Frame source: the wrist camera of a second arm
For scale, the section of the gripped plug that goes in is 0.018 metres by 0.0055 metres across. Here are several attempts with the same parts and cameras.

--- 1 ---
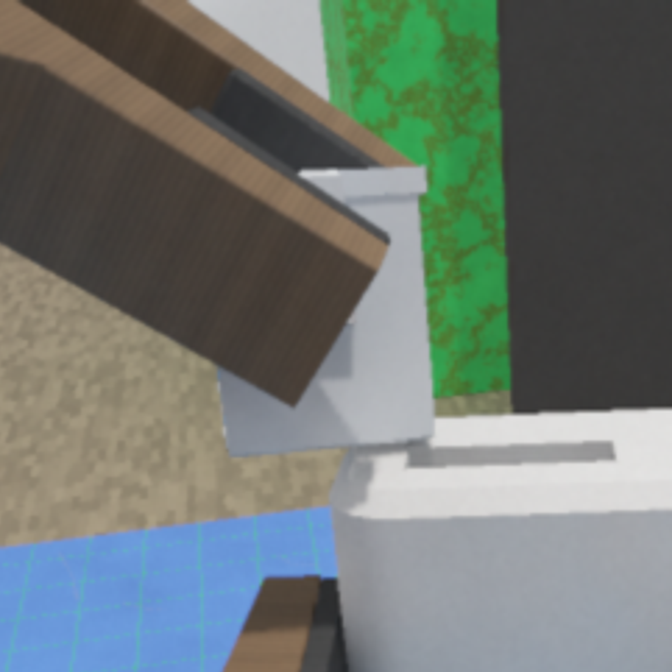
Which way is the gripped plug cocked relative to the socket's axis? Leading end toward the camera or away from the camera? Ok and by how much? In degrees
toward, 10 deg
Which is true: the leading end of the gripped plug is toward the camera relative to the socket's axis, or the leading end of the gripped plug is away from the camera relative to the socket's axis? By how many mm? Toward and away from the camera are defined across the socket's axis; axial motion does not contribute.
away, 4 mm
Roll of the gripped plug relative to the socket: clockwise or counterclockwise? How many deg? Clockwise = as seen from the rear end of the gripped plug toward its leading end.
counterclockwise, 15 deg
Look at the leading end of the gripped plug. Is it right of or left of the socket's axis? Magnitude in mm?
left, 16 mm
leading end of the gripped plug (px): (330, 444)
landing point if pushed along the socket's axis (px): (331, 453)

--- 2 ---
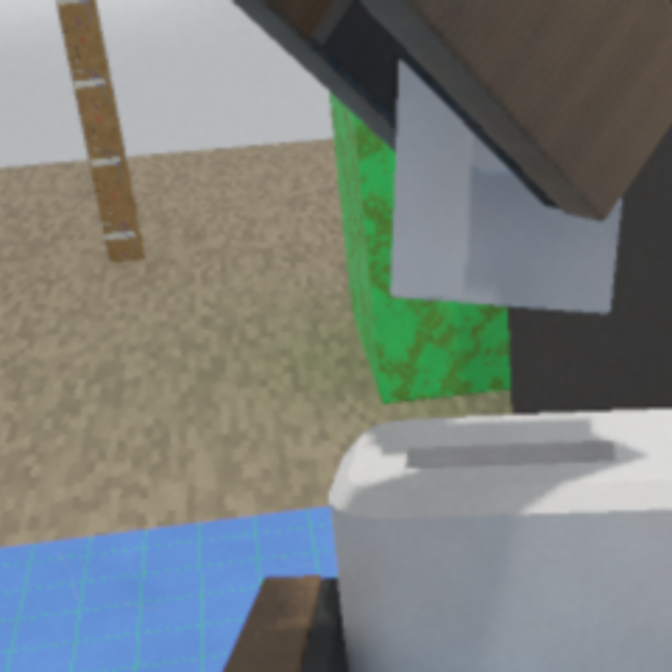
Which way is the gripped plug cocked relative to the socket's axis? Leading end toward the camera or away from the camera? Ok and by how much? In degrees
toward, 4 deg
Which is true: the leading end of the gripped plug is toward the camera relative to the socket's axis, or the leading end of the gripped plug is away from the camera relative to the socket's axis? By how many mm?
away, 2 mm
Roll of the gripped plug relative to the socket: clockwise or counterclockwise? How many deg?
0 deg
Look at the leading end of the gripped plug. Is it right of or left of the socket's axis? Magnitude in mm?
0 mm
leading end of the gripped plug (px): (501, 300)
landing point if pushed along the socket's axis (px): (507, 446)

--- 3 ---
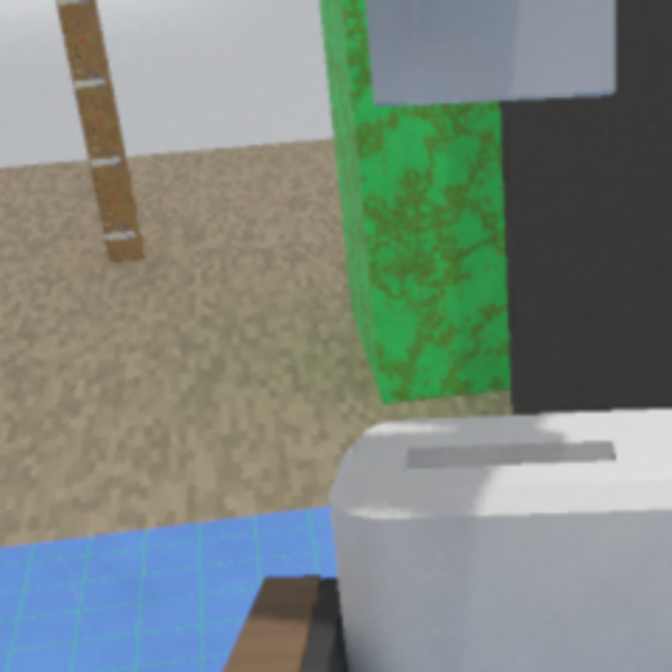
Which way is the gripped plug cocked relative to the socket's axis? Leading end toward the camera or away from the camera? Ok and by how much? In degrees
0 deg
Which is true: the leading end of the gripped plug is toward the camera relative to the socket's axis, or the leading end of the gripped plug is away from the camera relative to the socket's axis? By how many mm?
0 mm
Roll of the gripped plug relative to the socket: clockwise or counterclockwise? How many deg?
0 deg
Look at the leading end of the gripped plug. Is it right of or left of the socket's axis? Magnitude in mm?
0 mm
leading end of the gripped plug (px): (495, 98)
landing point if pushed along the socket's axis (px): (510, 454)

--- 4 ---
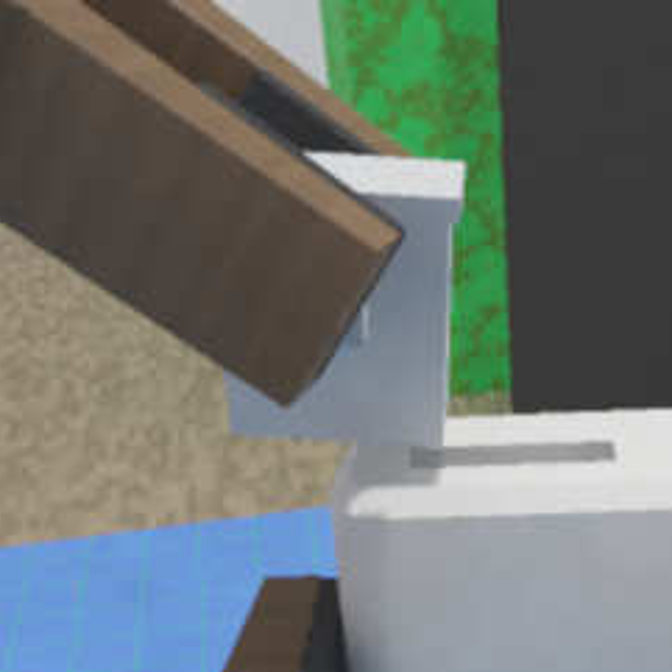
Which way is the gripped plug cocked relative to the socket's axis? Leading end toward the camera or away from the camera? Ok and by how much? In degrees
away, 18 deg
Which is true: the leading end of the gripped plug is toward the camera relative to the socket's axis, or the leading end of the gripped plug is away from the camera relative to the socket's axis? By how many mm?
away, 2 mm
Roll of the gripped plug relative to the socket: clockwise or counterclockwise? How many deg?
0 deg
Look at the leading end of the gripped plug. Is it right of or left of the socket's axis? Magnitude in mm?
left, 14 mm
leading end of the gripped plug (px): (340, 424)
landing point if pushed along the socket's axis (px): (344, 459)

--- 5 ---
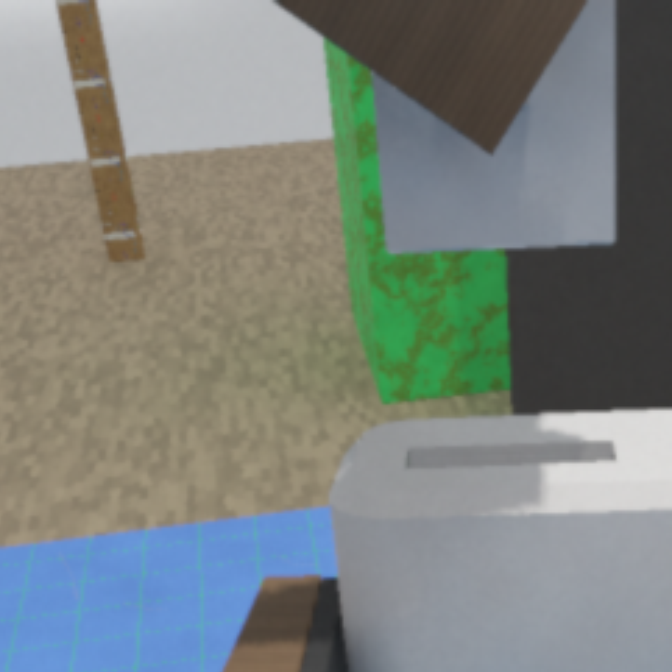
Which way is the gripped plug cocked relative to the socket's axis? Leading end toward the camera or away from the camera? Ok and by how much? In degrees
0 deg
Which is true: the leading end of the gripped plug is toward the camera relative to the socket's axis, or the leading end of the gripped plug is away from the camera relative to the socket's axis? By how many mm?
0 mm
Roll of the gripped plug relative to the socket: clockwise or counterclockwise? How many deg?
0 deg
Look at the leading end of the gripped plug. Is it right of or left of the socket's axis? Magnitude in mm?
0 mm
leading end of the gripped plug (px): (501, 242)
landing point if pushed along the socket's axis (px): (510, 454)
